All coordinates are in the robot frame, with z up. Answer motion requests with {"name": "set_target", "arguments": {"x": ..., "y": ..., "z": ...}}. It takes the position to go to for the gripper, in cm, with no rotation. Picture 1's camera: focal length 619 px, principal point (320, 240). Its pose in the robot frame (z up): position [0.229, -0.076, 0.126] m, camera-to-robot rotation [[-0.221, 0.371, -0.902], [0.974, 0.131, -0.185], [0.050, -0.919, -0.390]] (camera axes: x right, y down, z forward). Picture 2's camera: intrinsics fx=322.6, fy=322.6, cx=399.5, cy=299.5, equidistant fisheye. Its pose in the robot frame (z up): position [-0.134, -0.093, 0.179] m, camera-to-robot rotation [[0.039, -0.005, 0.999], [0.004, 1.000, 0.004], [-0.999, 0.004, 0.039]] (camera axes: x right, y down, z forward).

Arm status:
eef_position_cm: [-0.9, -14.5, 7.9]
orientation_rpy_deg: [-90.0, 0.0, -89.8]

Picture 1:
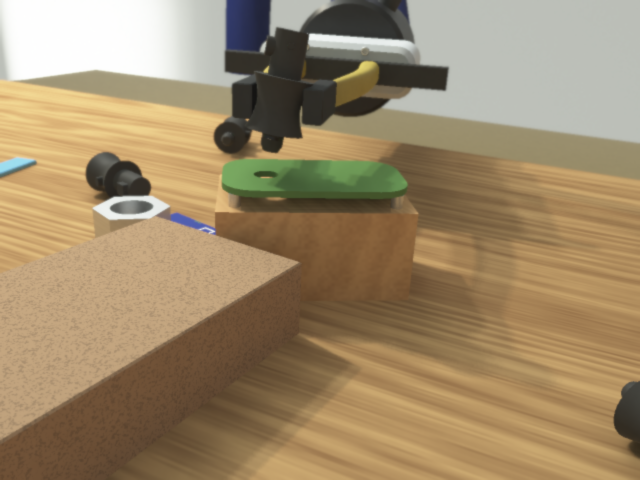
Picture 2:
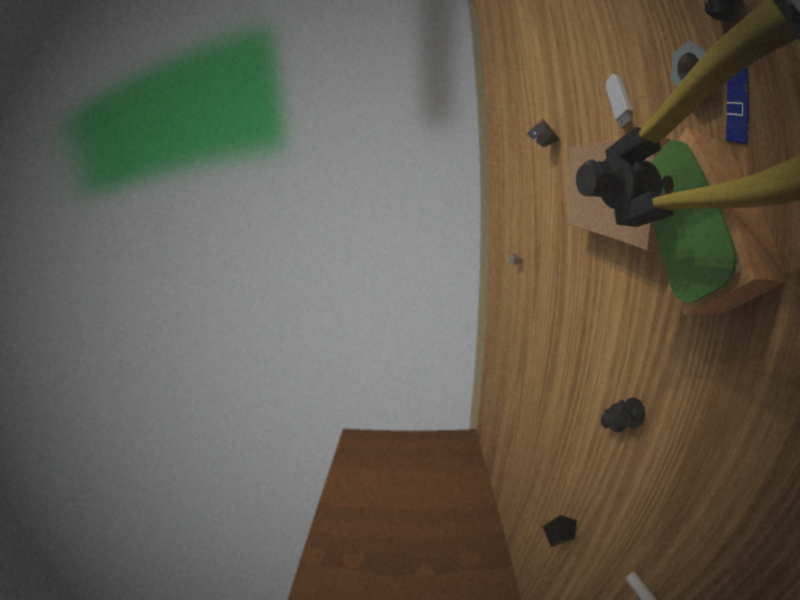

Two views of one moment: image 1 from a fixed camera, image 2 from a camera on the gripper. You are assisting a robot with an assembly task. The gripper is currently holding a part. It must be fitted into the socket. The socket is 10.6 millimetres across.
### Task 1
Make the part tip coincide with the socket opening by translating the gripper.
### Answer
{"name": "set_target", "arguments": {"x": -1.0, "y": -14.7, "z": 6.9}}
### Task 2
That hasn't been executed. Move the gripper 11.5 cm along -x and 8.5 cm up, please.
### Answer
{"name": "set_target", "arguments": {"x": -12.4, "y": -14.5, "z": 16.4}}
